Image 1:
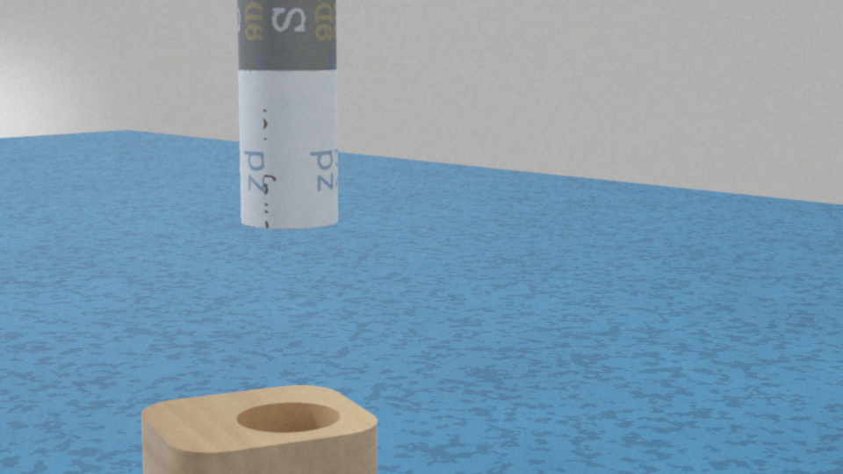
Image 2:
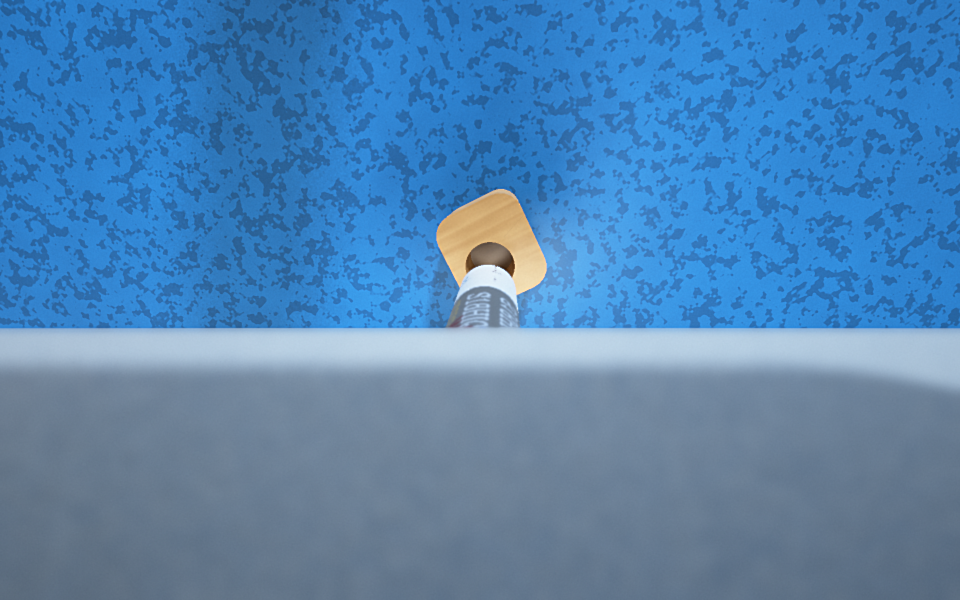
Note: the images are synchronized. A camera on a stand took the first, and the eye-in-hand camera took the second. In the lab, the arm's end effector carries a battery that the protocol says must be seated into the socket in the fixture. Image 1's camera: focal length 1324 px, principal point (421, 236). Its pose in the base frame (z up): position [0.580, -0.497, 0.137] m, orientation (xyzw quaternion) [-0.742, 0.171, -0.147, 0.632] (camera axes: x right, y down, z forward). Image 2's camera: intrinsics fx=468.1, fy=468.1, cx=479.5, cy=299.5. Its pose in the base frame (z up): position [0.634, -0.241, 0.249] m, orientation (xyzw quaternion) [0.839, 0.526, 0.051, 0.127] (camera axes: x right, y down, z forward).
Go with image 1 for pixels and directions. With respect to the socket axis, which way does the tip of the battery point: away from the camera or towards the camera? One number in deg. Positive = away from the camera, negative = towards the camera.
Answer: 0
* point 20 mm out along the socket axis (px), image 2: (488, 277)
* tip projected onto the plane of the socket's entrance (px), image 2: (490, 268)
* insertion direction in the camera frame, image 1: [0.00, 0.99, 0.16]
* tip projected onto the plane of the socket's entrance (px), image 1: (292, 416)
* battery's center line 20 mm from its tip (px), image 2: (485, 309)
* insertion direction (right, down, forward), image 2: [0.05, -0.27, 0.96]
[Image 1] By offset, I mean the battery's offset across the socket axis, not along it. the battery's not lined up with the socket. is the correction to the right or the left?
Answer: to the left
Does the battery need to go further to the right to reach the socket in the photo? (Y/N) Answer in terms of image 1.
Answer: N
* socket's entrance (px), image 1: (288, 417)
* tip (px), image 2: (487, 291)
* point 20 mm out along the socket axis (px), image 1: (287, 316)
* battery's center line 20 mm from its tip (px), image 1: (288, 118)
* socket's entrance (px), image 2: (490, 266)
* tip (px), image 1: (289, 223)
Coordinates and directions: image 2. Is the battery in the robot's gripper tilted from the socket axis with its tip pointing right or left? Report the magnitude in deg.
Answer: 0°
